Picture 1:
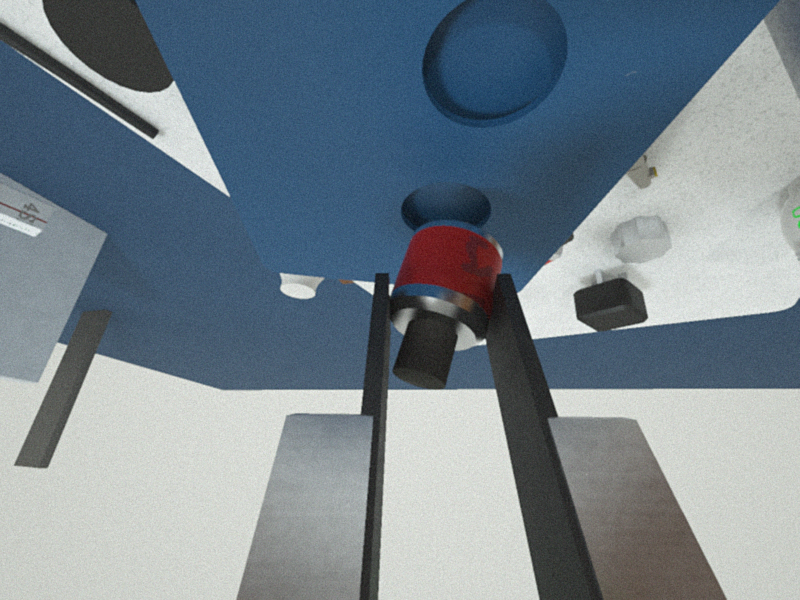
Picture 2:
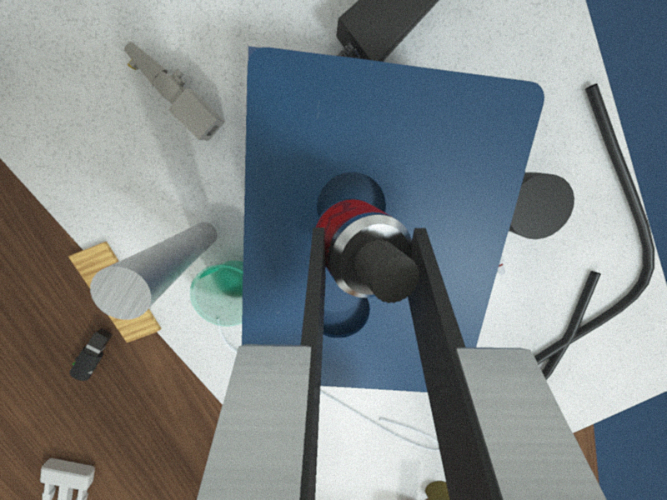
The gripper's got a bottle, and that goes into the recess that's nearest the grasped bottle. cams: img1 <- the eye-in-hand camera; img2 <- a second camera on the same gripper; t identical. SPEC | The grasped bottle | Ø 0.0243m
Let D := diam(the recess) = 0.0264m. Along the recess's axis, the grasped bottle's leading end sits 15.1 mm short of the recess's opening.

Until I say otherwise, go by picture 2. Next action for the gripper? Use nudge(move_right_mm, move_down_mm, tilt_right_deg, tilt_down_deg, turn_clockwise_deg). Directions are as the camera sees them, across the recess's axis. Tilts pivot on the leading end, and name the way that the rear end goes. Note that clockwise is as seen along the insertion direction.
nudge(2.9, -6.0, -14, -3, 0)
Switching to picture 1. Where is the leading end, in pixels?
[457, 246]
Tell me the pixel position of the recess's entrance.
[445, 213]
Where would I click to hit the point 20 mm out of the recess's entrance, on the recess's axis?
[444, 273]
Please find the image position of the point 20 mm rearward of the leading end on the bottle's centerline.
[438, 311]
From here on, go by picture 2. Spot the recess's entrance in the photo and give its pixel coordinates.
[351, 207]
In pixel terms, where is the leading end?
[346, 232]
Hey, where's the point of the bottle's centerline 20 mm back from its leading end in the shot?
[368, 253]
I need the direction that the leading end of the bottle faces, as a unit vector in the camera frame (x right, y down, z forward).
[-0.27, -0.35, 0.90]
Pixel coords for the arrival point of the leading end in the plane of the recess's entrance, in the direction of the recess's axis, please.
[343, 223]
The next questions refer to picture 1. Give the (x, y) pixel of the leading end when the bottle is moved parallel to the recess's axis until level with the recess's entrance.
[457, 200]
